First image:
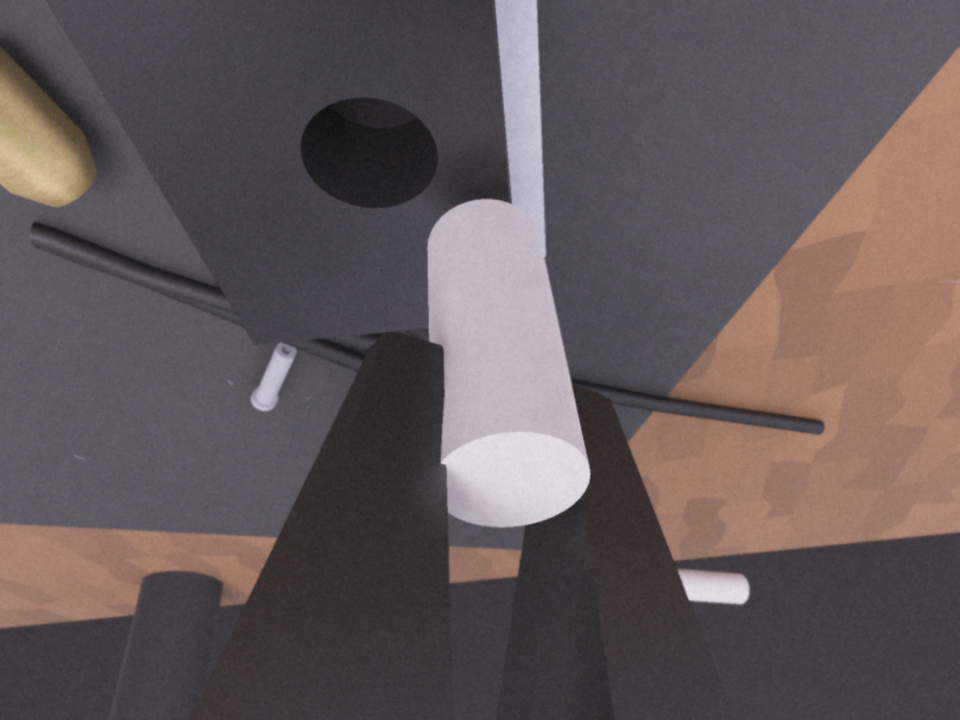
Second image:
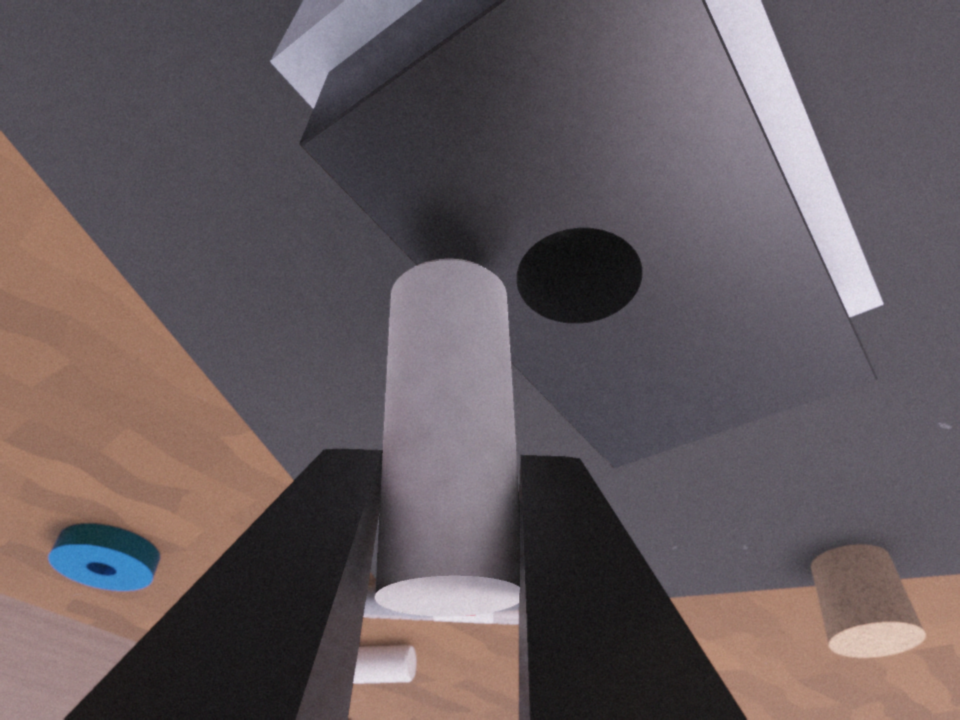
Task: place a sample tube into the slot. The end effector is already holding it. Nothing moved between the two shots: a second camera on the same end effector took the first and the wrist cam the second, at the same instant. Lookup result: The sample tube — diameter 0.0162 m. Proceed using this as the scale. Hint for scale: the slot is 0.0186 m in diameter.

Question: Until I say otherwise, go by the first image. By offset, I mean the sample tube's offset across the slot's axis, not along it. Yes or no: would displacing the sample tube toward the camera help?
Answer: Yes
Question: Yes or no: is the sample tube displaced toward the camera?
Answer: No
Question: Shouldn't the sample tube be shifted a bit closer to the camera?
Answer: Yes
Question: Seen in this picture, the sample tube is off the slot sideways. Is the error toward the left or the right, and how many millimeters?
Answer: Toward the right, 16 mm
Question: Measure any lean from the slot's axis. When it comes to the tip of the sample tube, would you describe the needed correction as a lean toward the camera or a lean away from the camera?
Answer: Toward
